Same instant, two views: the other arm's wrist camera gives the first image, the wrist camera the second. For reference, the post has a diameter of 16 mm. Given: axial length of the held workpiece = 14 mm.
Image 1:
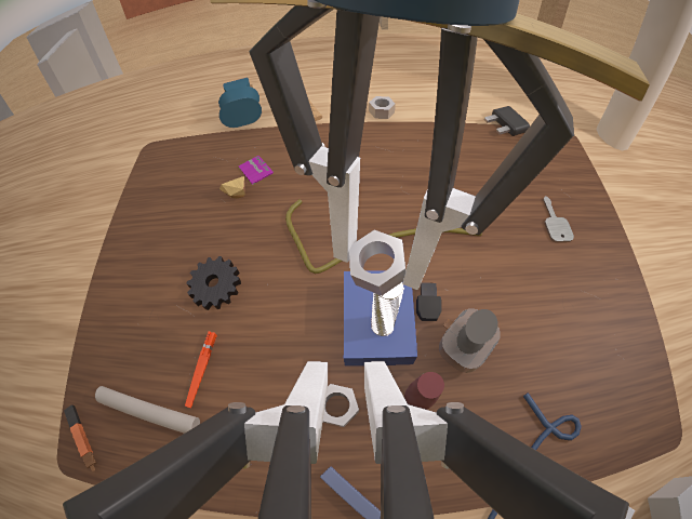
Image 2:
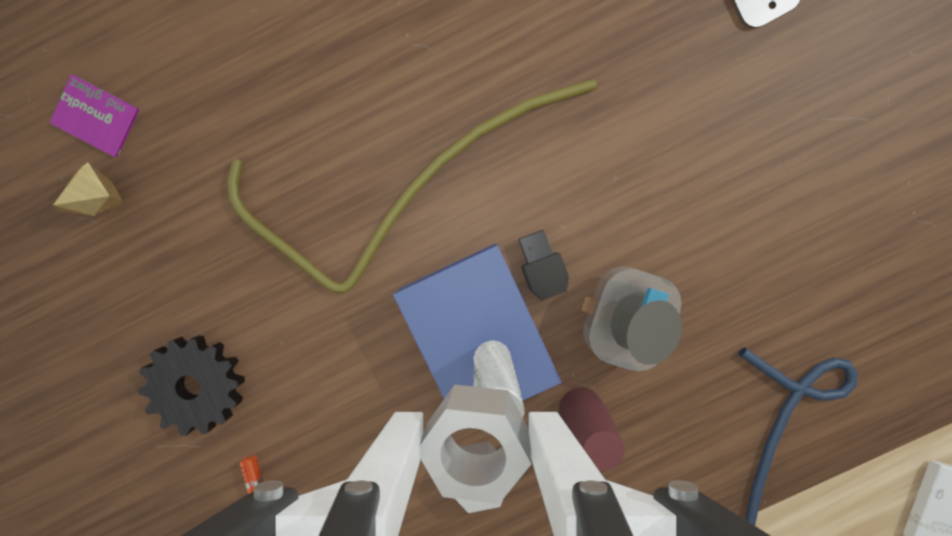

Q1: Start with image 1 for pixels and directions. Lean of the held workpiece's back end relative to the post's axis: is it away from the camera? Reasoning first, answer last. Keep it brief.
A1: Leading end at (380, 268)
10 mm back along its center line: (377, 260)
If it were straight, that would be at (381, 258)
The difference has a component of 2.0 px towards the camera
At about 1.8 px/mm, that's 2.0 / 1.8 = 1.1 mm
Its back end leans asin(1.1 / 10) = 6° that way, so its leading end points away from the camera
So: no
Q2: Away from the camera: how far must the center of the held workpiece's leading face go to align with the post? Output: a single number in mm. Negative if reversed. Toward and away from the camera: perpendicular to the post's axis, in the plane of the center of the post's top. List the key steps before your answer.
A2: Image 1: leading end at (380, 268), post at (389, 286)
Image 2: leading end at (478, 428), post at (498, 411)
Let g be the gap along the axis, d the offset away from image 1's camera, and s the offset to the right in image 1
s ≈ -5.8 mm
In image 1 it looks 7.9 mm out along the axis: 0.45 g + 0.89 d + 0.03 s = 7.9
In image 2 it looks 3.8 mm out along the axis: 0.37 g - 0.92 d - 0.15 s = 3.8
Solving: g = 13.5 mm, d = 2.2 mm
So: -2.2
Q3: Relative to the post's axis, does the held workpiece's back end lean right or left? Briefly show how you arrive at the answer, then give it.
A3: Leading end at (380, 268)
10 mm back along its center line: (377, 260)
If it were straight, that would be at (381, 258)
The difference has a component of 3.2 px left
At about 2.09 px/mm, that's 3.2 / 2.09 = 1.5 mm
Its back end leans asin(1.5 / 10) = 9° that way, so its leading end points right
So: left
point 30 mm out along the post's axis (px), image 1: (393, 257)
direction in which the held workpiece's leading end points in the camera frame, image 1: [0.20, 0.42, 0.88]
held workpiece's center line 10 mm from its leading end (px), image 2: (474, 449)
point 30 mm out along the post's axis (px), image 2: (504, 457)
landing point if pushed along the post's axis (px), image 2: (478, 410)
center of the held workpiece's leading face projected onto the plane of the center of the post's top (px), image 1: (378, 281)
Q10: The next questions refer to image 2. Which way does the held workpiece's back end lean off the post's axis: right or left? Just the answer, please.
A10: left
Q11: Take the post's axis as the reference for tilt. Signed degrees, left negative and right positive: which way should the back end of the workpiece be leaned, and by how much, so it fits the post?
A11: +7°
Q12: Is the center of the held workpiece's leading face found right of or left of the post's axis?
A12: left
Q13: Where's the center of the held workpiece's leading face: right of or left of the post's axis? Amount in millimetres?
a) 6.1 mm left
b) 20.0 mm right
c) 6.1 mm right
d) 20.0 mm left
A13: a
